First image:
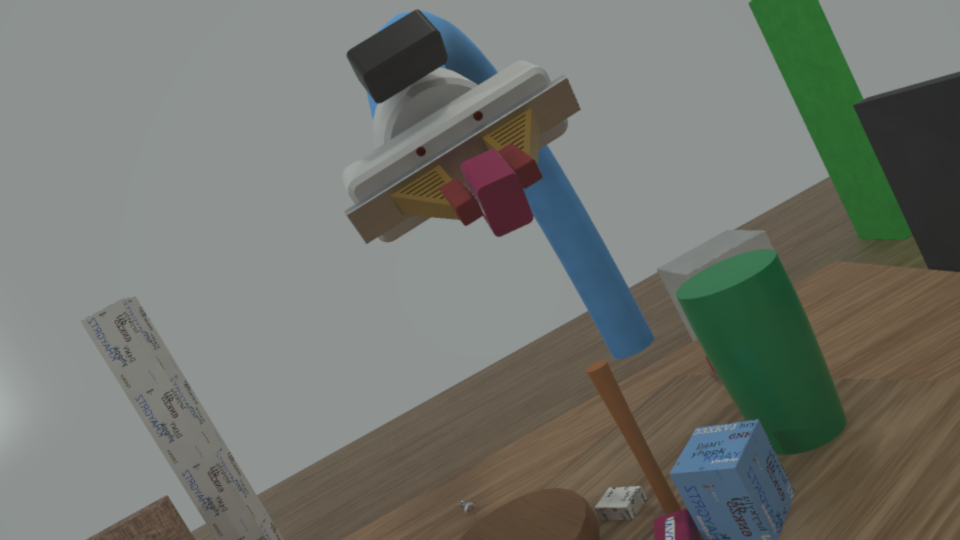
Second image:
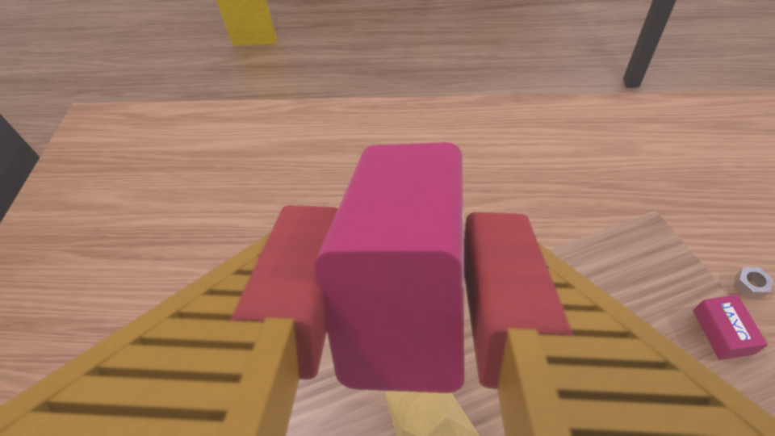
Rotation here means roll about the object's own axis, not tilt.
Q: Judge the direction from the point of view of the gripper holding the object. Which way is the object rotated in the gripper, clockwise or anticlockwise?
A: Anticlockwise
